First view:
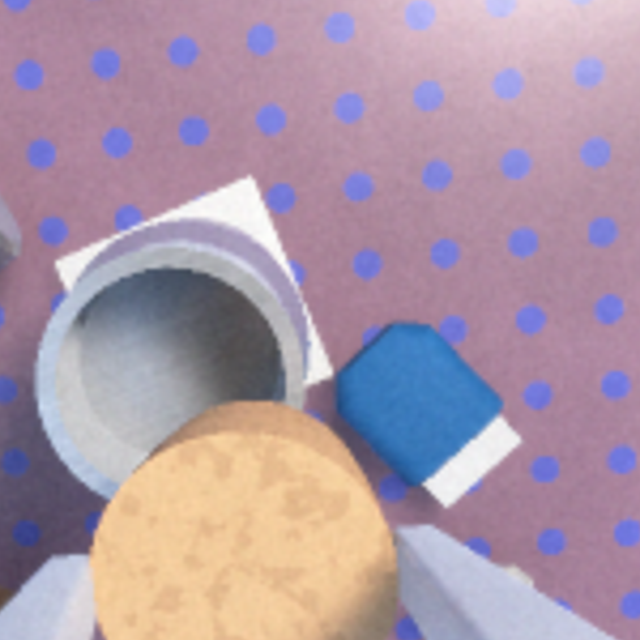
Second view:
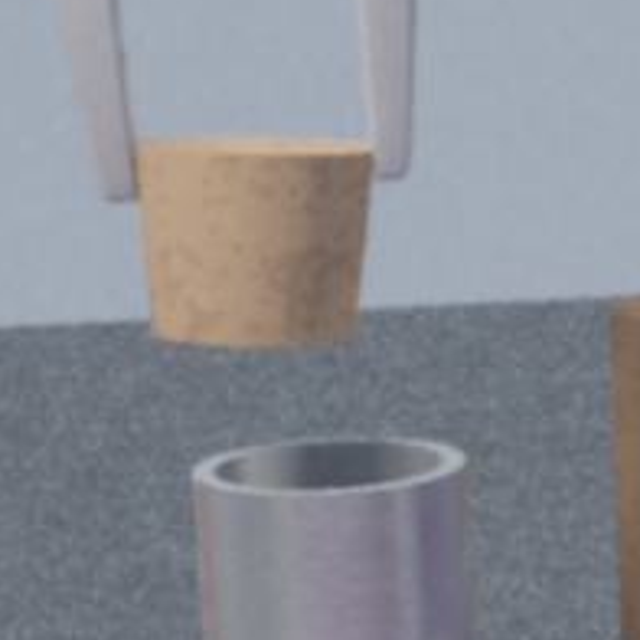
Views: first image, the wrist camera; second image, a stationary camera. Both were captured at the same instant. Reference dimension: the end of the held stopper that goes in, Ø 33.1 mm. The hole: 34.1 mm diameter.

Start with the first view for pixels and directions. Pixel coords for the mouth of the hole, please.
(169, 383)
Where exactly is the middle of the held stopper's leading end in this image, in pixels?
(254, 508)
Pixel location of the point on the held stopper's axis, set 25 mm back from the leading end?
(243, 573)
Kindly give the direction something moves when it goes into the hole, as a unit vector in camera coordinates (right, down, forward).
[0.06, -0.17, 0.98]
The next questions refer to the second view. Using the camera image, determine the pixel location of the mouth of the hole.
(329, 465)
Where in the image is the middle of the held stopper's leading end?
(253, 333)
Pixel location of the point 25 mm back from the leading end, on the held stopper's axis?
(255, 163)
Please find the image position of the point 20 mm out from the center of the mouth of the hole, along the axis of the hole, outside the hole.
(321, 329)
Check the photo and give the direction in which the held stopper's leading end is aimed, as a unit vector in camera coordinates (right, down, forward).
[-0.03, 0.98, 0.20]
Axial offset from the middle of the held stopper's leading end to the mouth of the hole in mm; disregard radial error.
17.1 mm
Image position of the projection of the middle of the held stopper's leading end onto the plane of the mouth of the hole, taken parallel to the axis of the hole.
(260, 446)
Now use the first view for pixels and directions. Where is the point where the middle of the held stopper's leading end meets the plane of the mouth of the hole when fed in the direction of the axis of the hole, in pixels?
(252, 480)
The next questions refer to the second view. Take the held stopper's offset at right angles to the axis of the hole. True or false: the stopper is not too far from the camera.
False
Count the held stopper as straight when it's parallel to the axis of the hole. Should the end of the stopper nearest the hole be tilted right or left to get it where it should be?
right
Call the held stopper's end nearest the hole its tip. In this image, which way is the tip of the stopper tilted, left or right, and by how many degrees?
Left, 4 degrees
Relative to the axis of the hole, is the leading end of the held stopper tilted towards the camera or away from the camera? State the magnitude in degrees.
towards, 3°
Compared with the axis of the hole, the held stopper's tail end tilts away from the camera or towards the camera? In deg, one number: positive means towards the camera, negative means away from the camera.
-3
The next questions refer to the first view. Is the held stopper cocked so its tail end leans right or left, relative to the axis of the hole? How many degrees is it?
left, 4°
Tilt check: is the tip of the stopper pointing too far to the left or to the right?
right
